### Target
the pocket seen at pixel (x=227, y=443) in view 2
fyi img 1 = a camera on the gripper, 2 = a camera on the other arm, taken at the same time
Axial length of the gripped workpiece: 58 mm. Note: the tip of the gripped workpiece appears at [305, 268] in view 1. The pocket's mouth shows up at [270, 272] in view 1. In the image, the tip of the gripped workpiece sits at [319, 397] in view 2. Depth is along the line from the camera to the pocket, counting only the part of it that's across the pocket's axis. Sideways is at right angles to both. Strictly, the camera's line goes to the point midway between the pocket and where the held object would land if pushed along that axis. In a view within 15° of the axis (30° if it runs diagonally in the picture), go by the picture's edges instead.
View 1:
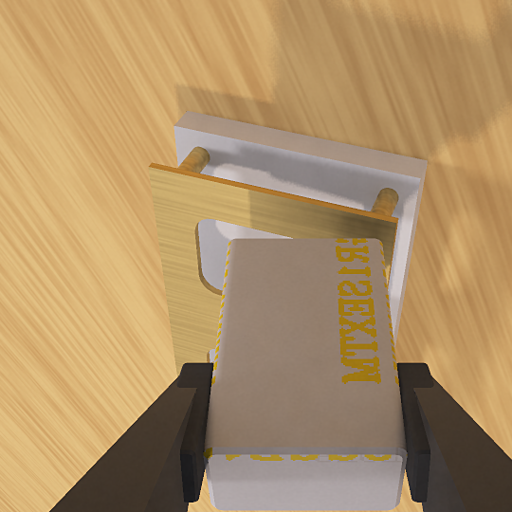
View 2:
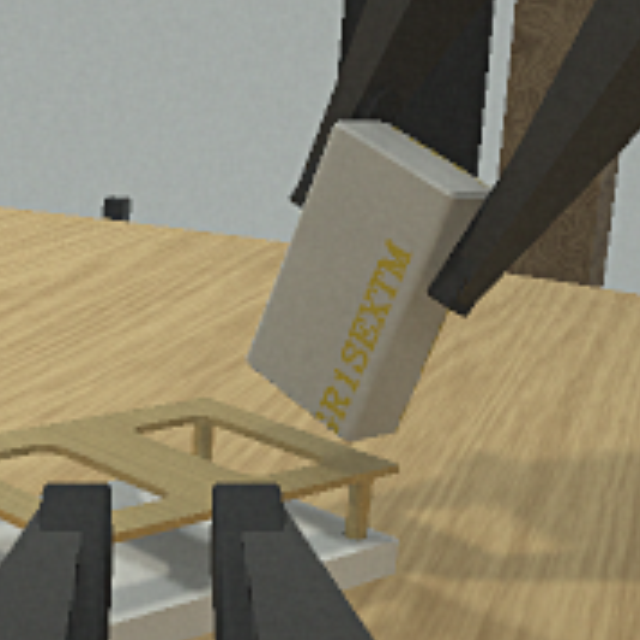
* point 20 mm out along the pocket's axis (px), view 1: [240, 324]
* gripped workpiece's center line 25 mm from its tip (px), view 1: [305, 347]
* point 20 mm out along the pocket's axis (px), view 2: [235, 353]
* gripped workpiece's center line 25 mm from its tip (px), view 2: [360, 296]
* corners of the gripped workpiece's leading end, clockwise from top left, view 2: [245, 363], [293, 356], [393, 433], [347, 443]
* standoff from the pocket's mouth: 11.6 mm
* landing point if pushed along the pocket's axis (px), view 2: [314, 449]
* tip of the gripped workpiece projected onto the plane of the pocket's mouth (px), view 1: [321, 238]

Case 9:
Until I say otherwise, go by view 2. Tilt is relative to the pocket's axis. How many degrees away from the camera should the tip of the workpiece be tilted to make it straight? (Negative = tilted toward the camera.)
-12°

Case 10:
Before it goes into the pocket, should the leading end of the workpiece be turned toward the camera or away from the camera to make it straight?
toward

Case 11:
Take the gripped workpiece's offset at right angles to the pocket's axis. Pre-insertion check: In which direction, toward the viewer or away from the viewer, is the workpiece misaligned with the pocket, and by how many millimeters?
Away from the viewer, 2.0 mm

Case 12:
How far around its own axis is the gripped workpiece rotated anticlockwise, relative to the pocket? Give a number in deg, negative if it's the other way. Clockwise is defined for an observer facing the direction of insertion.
2

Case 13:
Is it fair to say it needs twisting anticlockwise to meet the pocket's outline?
No

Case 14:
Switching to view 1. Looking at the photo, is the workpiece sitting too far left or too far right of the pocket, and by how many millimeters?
Too far right, 6.7 mm

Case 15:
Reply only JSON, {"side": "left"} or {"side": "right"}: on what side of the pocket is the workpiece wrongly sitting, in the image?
{"side": "right"}

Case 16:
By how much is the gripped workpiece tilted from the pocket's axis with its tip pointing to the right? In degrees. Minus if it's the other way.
-17
